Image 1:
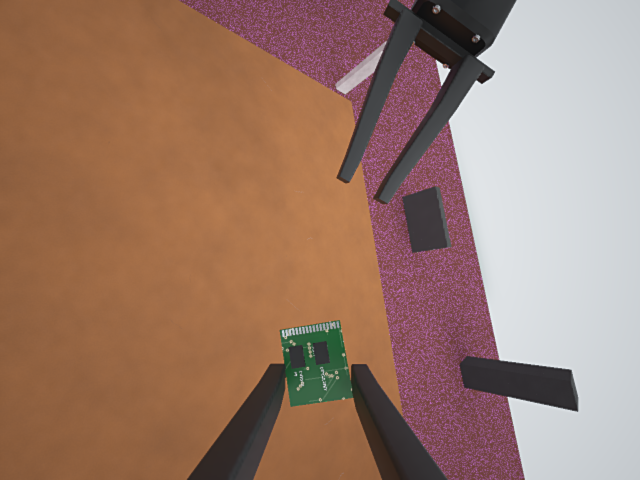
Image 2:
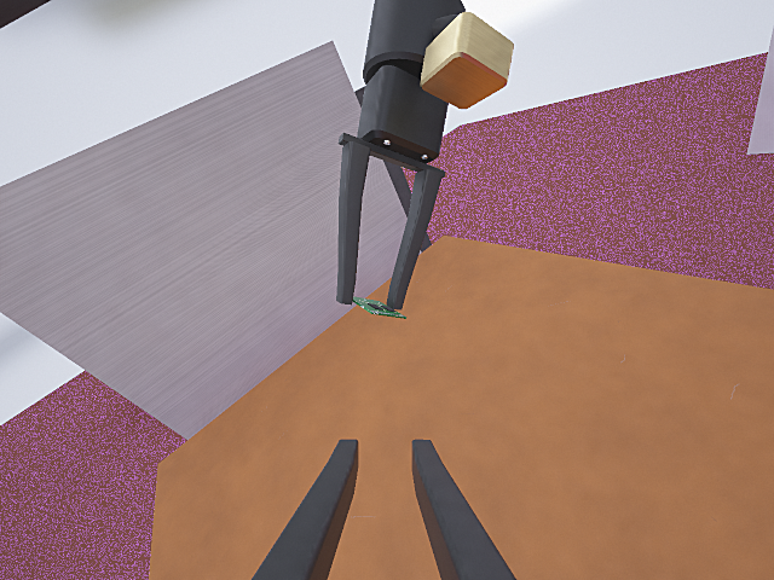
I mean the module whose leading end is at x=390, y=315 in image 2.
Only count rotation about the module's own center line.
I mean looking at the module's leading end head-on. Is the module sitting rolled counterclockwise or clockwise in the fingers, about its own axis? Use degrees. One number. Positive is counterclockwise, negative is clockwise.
-5
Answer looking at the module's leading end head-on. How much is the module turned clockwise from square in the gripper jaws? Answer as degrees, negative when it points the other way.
5
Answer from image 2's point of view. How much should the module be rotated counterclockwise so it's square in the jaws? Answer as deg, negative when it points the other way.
5
